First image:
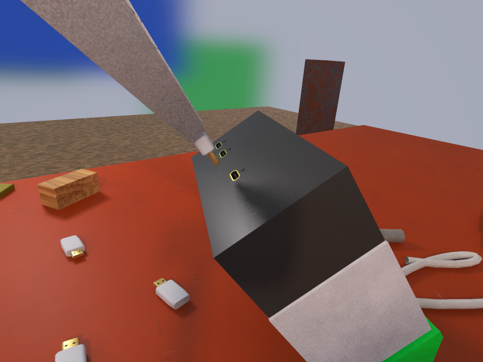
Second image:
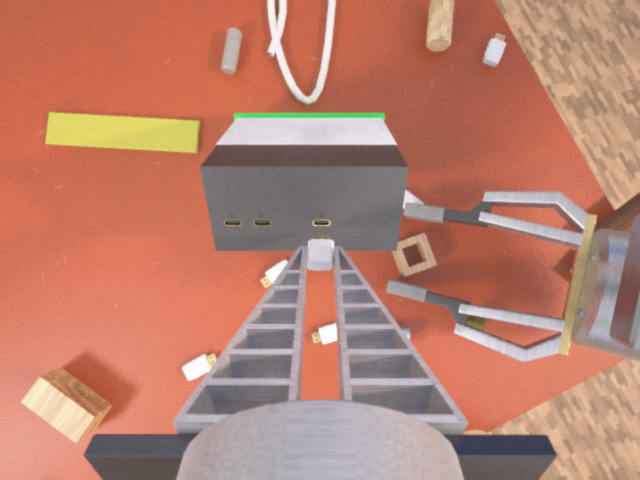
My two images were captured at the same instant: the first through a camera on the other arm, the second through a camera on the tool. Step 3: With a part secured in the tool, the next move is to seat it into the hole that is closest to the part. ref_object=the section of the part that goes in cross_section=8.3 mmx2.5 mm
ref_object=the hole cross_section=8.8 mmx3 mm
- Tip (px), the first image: (217, 161)
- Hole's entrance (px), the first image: (234, 175)
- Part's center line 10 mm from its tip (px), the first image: (203, 143)
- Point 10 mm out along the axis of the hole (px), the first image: (222, 158)
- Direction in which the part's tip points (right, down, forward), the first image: [0.53, 0.75, 0.40]
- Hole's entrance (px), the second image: (321, 222)
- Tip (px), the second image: (321, 236)
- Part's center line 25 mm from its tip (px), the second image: (319, 263)
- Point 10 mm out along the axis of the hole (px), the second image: (321, 232)
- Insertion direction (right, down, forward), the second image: [0.00, -0.53, 0.85]
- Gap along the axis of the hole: 1.01 cm
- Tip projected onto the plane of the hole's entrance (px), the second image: (321, 227)
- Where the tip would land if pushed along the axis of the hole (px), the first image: (229, 178)
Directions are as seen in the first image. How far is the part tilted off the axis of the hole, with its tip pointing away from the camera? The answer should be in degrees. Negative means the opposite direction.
-2
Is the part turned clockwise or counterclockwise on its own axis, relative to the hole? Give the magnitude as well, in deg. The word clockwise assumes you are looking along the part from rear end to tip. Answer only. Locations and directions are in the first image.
0°
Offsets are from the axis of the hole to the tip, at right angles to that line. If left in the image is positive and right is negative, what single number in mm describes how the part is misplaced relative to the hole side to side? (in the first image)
+2.8 mm
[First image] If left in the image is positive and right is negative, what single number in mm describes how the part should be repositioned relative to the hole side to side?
-2.8 mm
